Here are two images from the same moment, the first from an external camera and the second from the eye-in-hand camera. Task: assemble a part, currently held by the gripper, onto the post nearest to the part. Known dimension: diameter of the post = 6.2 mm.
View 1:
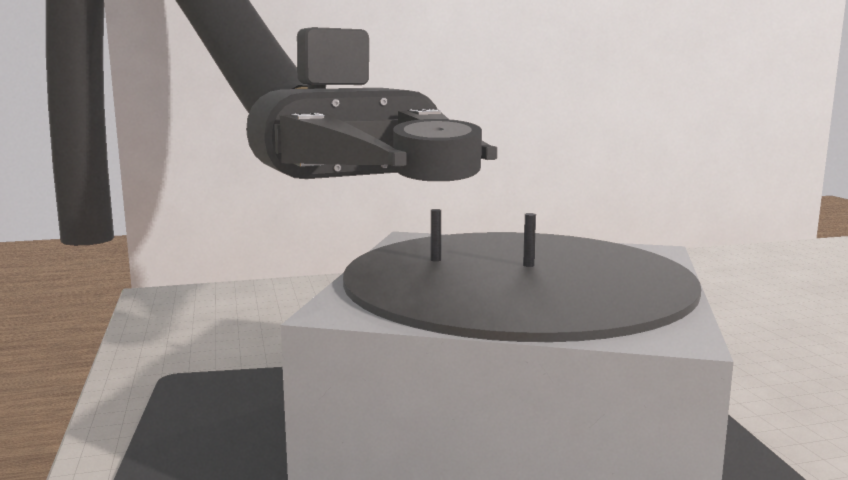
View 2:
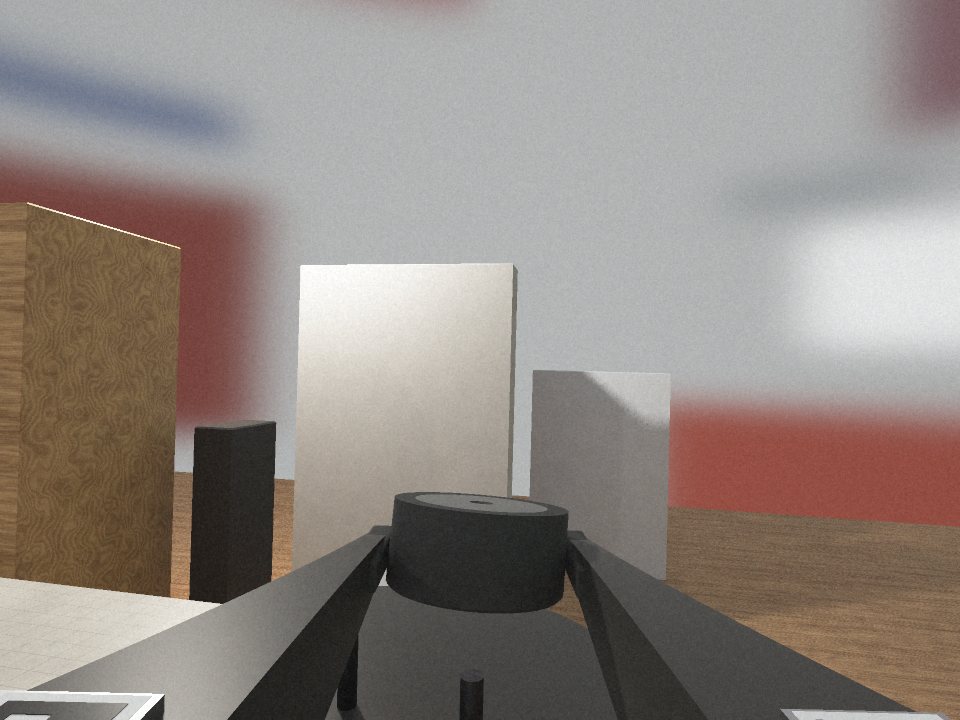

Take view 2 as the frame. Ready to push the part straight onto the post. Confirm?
No. Swing the part's top 3° left and 8° toward the camera, pivoting on its bottom. Move the part 1.2 mm toward the camera. Then guide it straight on.
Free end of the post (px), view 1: [435, 209]
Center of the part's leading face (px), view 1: [437, 168]
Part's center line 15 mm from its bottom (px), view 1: [437, 141]
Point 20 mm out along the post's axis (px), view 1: [436, 173]
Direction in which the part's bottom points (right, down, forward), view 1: [0.00, 0.93, 0.38]
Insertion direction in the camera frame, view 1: [0.00, 0.97, 0.24]
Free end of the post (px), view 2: [472, 675]
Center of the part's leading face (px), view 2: [474, 586]
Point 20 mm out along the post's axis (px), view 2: [474, 599]
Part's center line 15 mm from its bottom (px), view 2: [479, 528]
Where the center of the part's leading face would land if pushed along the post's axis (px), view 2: [472, 672]
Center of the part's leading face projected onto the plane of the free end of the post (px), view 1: [437, 210]
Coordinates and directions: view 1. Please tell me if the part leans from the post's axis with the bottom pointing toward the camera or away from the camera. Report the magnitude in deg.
9° away
